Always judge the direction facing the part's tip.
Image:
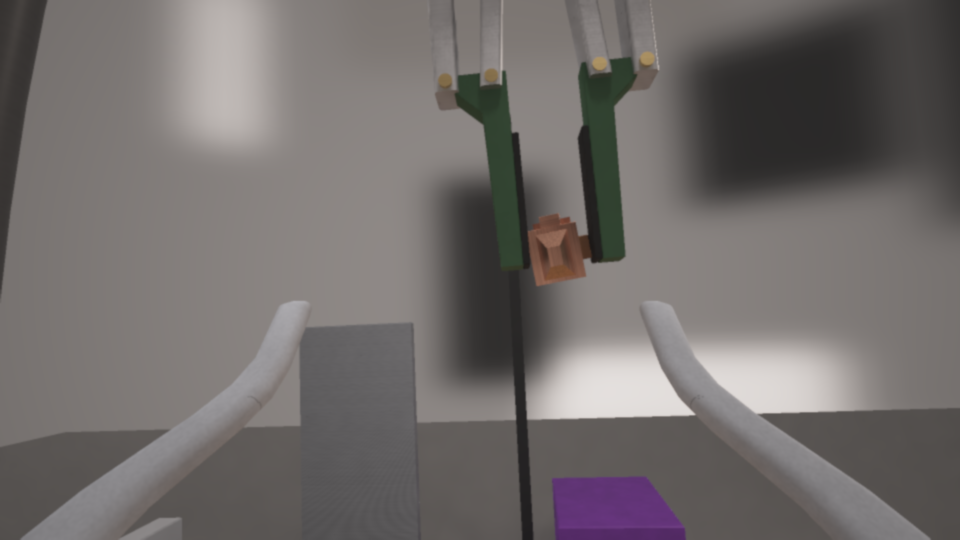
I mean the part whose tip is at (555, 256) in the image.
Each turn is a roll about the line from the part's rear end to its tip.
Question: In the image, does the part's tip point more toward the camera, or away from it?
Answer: Toward
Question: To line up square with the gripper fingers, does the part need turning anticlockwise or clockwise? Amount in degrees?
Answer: Clockwise, 7°
